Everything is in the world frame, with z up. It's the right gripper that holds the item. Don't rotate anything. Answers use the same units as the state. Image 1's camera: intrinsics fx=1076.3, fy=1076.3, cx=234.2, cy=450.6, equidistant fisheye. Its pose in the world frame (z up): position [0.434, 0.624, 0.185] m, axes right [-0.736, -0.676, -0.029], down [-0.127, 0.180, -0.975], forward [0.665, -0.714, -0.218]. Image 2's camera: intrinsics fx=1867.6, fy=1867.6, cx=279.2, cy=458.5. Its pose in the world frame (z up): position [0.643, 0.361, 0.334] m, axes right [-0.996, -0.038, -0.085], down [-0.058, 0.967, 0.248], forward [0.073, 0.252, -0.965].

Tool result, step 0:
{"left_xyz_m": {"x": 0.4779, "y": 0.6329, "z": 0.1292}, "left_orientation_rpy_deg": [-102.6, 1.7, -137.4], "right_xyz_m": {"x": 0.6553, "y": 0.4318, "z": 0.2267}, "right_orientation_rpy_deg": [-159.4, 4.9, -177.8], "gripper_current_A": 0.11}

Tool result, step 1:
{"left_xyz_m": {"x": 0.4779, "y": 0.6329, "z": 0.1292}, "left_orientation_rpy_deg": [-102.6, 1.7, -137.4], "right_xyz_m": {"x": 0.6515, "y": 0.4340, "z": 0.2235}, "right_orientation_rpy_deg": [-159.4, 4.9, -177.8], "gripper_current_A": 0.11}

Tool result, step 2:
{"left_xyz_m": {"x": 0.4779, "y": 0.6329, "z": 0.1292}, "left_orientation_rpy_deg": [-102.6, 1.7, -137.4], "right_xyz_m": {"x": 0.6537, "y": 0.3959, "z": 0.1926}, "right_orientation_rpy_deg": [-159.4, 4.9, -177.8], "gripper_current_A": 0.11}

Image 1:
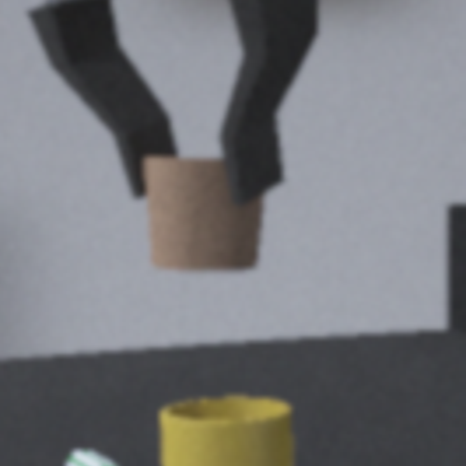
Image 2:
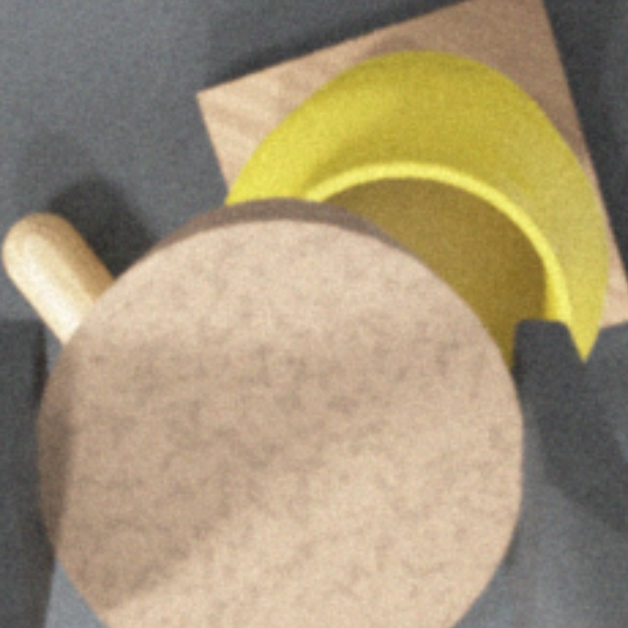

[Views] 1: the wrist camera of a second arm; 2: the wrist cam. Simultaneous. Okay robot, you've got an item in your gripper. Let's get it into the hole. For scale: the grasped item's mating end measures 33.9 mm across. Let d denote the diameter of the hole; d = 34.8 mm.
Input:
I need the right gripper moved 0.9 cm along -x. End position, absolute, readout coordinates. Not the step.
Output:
{"x": 0.6447, "y": 0.3959, "z": 0.1926}

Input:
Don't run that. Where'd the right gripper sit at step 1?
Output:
{"x": 0.6515, "y": 0.4340, "z": 0.2235}

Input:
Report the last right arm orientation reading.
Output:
[-159.4, 4.9, -177.8]

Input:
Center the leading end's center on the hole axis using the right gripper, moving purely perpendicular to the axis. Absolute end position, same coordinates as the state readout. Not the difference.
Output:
{"x": 0.6433, "y": 0.3995, "z": 0.1926}
